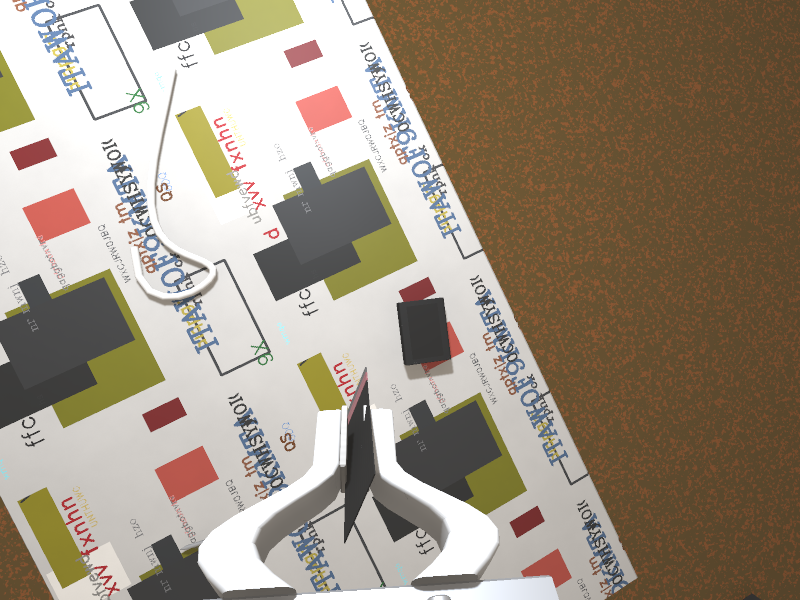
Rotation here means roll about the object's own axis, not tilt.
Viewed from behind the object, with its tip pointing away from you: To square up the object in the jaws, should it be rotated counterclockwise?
Yes
